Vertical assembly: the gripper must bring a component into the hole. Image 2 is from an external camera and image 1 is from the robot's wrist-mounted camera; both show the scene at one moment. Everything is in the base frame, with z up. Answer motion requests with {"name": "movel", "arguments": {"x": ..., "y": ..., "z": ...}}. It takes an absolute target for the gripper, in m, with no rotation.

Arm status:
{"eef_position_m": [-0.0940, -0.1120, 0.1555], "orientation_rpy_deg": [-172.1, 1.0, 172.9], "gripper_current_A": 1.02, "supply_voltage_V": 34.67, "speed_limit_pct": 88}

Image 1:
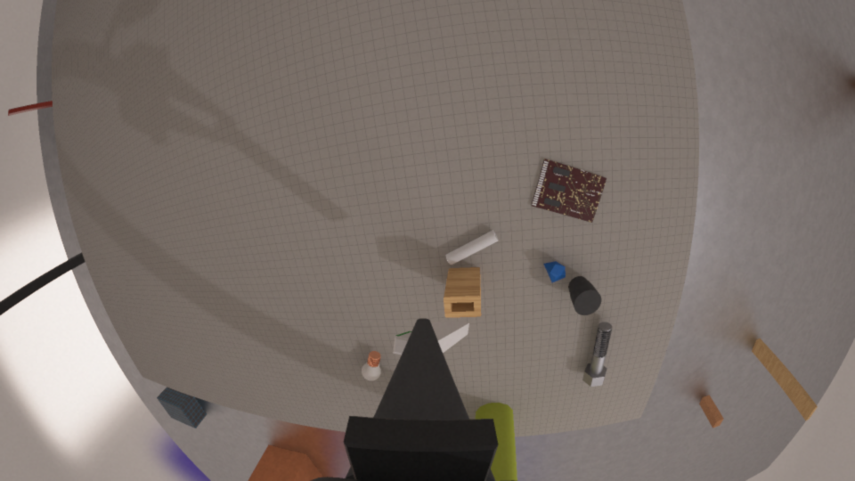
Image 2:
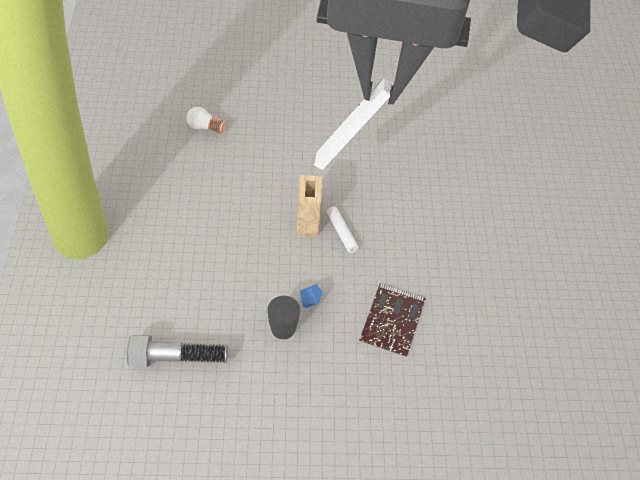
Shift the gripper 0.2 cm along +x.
{"name": "movel", "arguments": {"x": -0.0920, "y": -0.1120, "z": 0.1555}}
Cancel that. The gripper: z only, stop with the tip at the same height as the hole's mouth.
{"name": "movel", "arguments": {"x": -0.0940, "y": -0.1120, "z": 0.1210}}
